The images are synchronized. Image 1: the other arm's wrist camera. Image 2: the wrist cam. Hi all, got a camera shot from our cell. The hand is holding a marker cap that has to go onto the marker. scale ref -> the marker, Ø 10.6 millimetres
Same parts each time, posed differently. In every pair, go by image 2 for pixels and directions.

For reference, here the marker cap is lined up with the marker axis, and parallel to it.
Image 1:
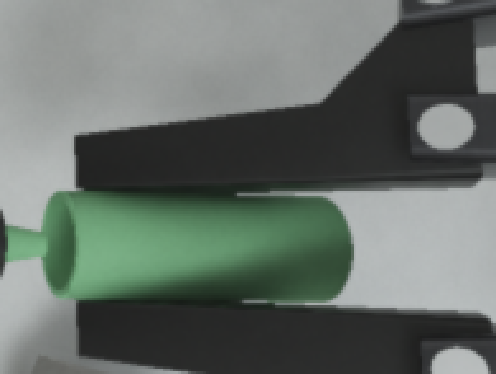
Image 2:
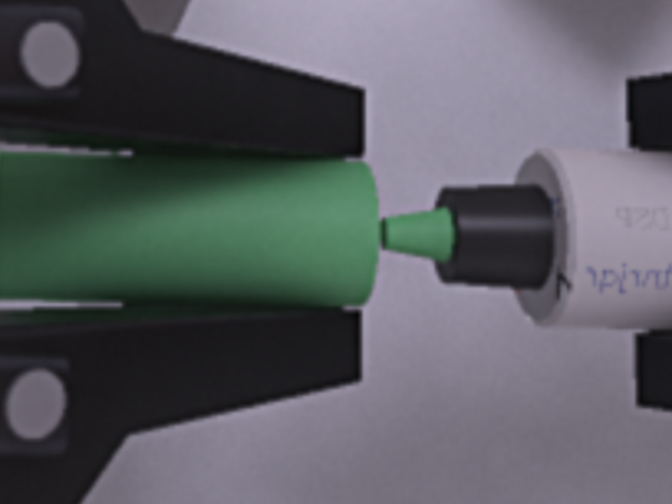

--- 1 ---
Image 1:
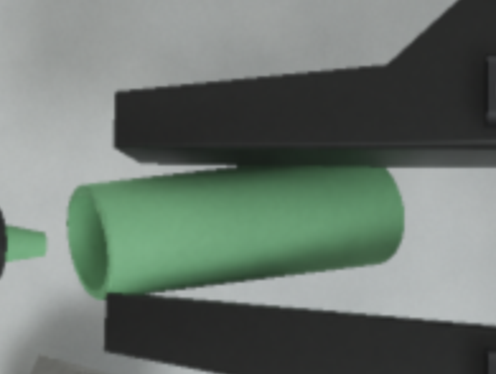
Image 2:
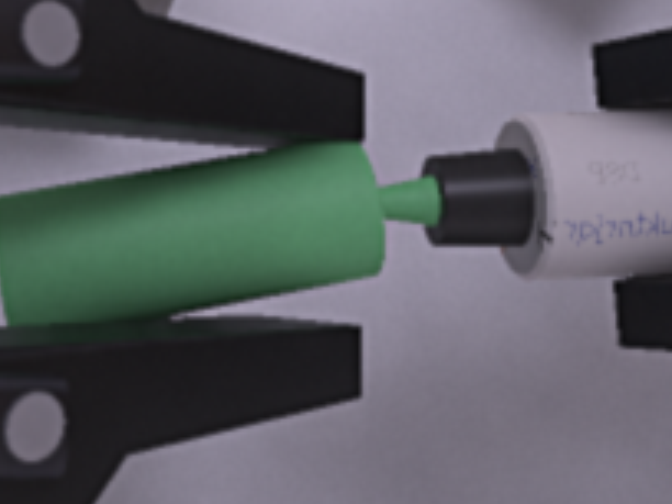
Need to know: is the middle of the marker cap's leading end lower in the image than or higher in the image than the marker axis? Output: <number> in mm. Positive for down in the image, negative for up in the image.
0.1

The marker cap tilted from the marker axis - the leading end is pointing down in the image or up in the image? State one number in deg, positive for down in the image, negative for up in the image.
-8

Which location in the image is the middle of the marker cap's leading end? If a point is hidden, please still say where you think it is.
(363, 205)

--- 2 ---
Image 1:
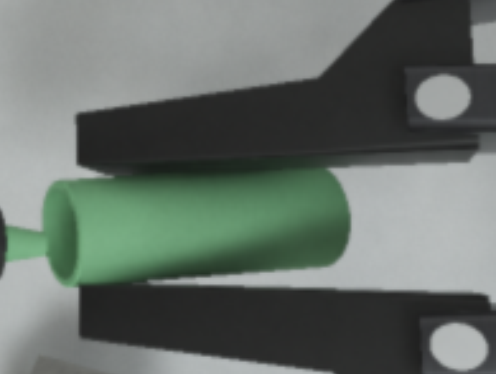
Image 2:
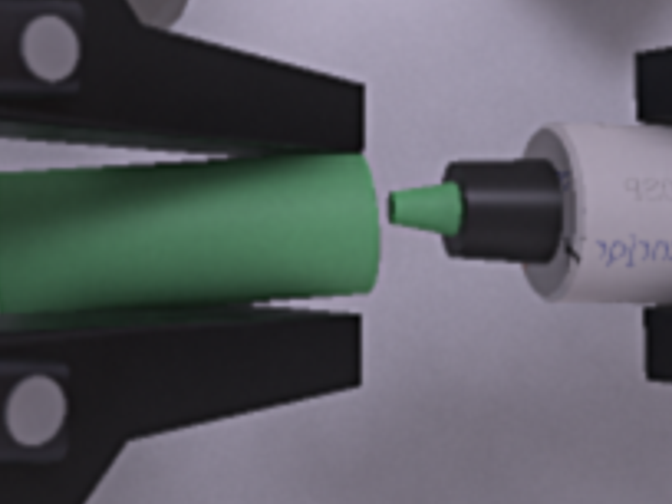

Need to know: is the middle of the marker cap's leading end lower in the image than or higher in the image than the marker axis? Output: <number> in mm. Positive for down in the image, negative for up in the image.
1.4

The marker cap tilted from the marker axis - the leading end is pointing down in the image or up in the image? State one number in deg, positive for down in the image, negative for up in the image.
-5

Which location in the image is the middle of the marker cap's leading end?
(363, 221)

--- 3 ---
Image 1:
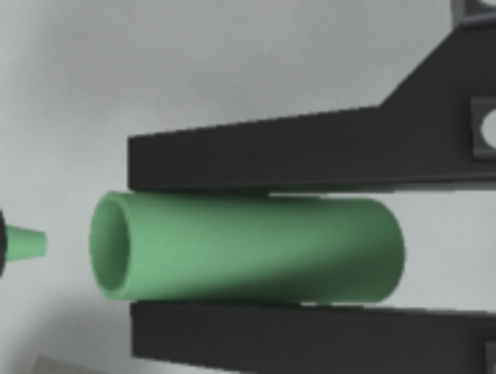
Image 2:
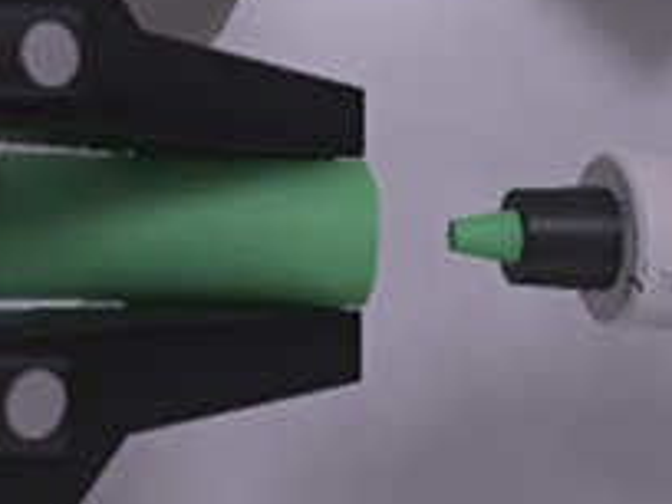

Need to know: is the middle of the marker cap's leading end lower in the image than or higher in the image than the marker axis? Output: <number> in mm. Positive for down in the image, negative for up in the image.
0.0

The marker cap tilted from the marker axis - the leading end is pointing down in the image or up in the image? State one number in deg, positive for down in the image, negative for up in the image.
0

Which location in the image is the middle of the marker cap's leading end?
(363, 233)

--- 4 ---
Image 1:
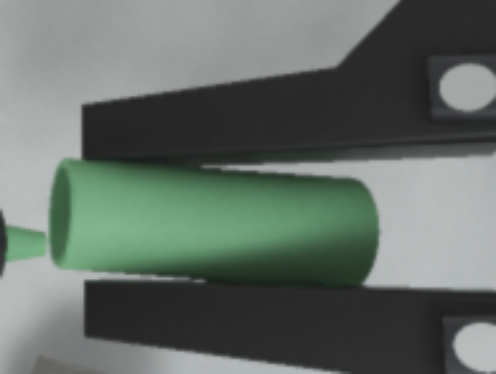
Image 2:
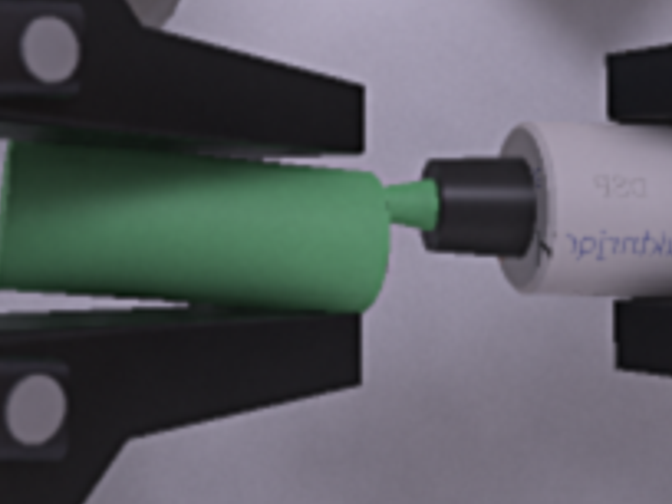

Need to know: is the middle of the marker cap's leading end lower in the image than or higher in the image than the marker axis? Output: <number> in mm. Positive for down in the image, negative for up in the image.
3.9

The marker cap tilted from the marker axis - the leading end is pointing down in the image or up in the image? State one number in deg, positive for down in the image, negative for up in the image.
4

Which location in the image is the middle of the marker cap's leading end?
(364, 242)

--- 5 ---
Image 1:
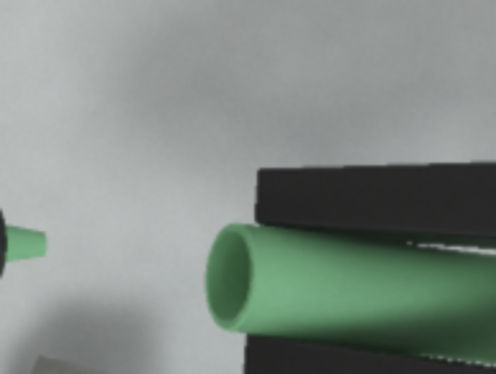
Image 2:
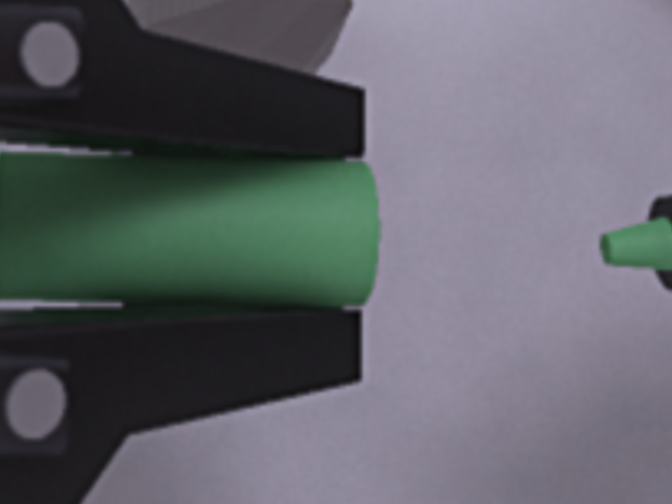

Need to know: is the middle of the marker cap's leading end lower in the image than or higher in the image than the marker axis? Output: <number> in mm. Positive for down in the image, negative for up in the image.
-3.7

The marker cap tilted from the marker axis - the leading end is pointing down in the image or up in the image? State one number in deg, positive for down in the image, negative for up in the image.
6

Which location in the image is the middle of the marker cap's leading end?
(363, 233)
